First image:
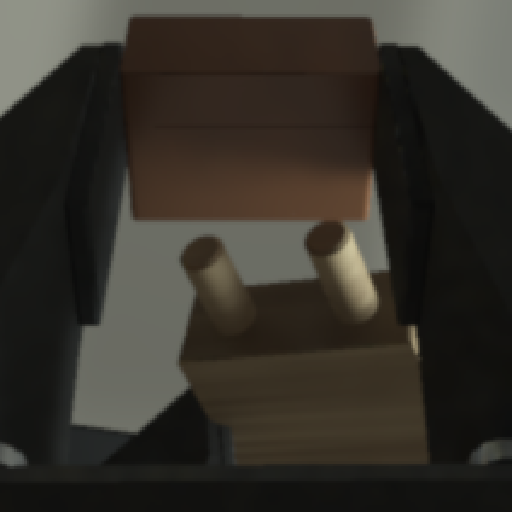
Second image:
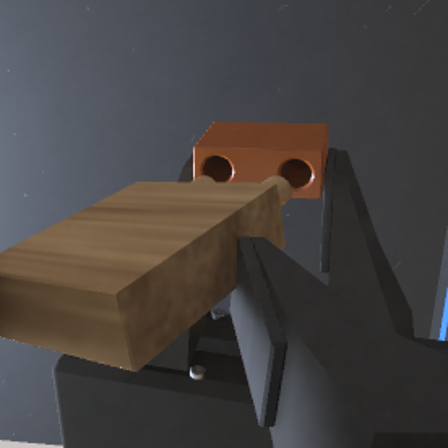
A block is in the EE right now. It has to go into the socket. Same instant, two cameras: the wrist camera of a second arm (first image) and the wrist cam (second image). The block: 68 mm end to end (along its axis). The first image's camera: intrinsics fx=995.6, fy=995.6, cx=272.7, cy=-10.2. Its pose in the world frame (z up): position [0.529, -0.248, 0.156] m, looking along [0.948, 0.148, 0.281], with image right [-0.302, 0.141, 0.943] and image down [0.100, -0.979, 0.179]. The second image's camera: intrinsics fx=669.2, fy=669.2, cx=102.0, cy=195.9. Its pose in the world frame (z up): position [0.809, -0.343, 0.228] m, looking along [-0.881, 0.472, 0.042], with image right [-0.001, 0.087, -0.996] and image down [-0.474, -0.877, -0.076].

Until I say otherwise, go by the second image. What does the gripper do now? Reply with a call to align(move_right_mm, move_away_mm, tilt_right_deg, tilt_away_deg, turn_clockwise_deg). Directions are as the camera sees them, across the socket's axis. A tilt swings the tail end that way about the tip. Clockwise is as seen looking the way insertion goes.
align(1.2, -1.5, 17, -9, 10)
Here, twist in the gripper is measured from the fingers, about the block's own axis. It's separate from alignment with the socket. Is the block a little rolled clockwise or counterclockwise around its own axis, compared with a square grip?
counterclockwise
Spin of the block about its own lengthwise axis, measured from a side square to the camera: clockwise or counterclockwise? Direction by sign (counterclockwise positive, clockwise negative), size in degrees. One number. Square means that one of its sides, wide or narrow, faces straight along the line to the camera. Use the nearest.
-29.2
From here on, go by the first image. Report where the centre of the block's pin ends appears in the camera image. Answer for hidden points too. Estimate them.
(261, 242)
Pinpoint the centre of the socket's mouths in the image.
(250, 189)
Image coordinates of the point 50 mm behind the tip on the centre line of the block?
(357, 444)
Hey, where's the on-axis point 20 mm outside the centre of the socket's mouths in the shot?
(249, 288)
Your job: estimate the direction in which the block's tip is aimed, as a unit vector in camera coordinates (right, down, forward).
[-0.32, -0.81, -0.50]
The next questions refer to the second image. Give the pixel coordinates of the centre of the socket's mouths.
(255, 172)
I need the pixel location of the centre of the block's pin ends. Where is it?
(242, 188)
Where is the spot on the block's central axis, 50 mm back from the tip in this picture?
(110, 273)
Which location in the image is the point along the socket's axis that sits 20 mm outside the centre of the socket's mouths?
(241, 201)
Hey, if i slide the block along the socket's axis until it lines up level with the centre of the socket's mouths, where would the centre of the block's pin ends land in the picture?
(248, 175)
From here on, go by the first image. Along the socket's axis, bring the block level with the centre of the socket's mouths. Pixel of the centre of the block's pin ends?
(262, 194)
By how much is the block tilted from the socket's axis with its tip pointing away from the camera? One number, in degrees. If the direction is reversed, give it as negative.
0.9
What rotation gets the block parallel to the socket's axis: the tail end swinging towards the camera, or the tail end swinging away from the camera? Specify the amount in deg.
away, 0.9 deg
